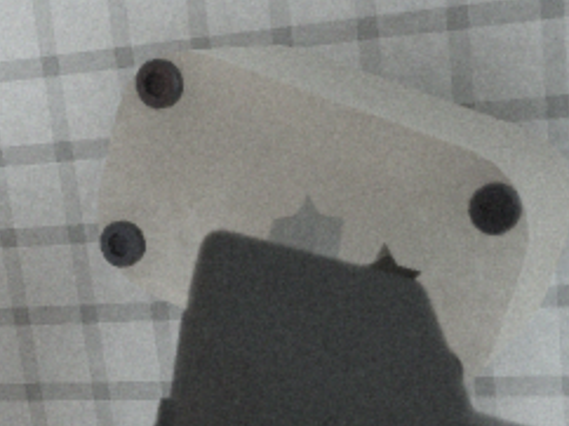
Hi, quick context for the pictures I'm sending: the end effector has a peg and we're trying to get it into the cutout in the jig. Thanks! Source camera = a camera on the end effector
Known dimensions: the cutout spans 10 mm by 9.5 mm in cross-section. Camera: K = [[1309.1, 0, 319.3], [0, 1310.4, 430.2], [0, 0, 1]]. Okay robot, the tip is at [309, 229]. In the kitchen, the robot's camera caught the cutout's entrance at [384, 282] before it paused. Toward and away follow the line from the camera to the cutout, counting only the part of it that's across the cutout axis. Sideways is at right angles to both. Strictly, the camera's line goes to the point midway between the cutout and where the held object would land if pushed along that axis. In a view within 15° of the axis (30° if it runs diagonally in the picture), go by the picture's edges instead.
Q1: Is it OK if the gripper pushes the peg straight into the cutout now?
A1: No. Tilt the peg's rear end 16° toward the top of the picture and 11° away from the viewer, pivoting on its tip. Move the peg 10.0 mm toward the bottom of the picture and 2.3 mm toward the viewer. Then push it straight in.
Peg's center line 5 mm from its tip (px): [306, 242]
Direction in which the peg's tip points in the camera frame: [0.06, -0.44, 0.89]
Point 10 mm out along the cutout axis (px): [359, 297]
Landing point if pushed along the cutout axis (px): [335, 219]
